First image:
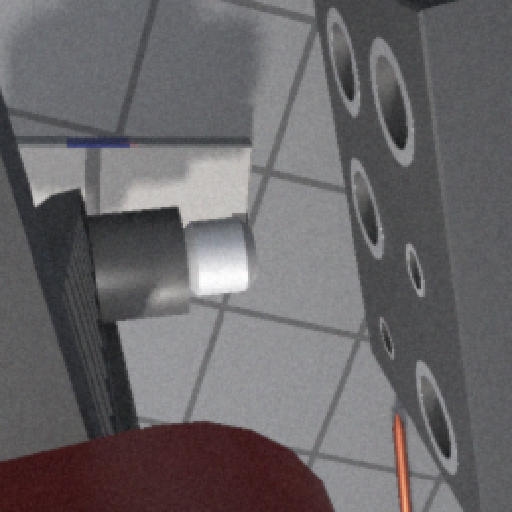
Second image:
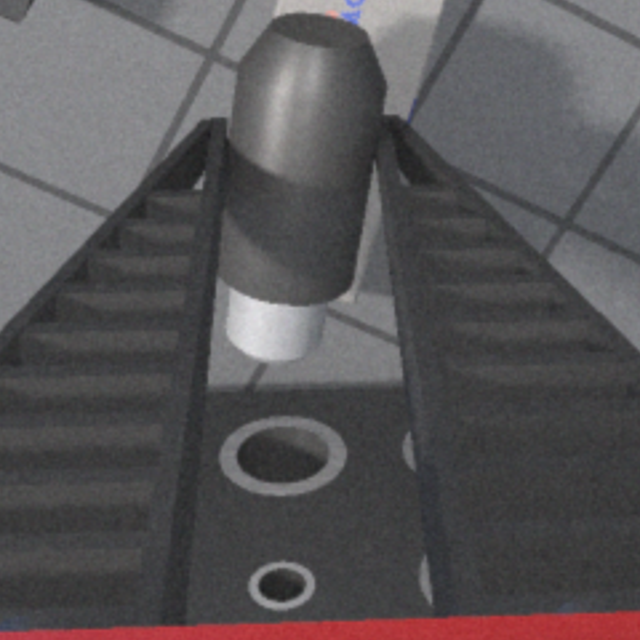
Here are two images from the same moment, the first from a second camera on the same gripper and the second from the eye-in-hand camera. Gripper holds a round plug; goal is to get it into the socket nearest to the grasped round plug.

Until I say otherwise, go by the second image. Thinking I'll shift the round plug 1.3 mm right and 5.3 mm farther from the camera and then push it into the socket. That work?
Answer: Not yet. Swing the round plug's tail end 9° left, pivoting on its tip. Then make that move, and slide it straight in.
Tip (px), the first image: (252, 252)
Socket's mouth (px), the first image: (366, 208)
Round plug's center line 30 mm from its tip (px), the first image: (103, 267)
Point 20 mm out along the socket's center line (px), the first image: (270, 231)
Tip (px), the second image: (272, 344)
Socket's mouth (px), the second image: (283, 454)
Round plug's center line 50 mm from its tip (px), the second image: (316, 51)
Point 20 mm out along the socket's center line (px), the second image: (280, 353)
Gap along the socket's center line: 25.0 mm
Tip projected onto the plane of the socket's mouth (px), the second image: (276, 474)
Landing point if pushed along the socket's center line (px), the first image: (374, 223)
